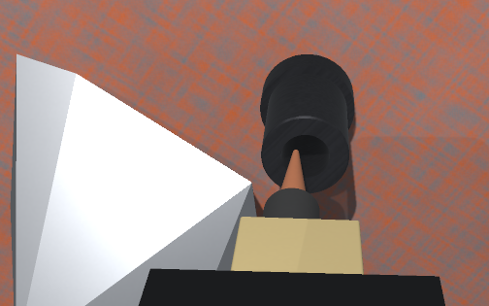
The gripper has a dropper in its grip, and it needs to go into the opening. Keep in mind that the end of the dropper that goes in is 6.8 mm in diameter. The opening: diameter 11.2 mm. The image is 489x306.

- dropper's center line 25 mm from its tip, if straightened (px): (291, 210)
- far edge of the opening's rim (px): (304, 177)
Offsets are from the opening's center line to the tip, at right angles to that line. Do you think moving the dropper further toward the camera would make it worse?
Yes
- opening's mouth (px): (305, 156)
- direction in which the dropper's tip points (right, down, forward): [-0.09, -0.43, 0.90]
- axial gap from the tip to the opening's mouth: 1.0 mm
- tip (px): (295, 152)
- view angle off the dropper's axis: 28 deg
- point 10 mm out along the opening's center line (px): (304, 177)
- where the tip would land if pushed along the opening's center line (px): (296, 150)
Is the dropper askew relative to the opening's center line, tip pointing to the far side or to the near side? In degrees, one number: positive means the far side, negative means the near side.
0
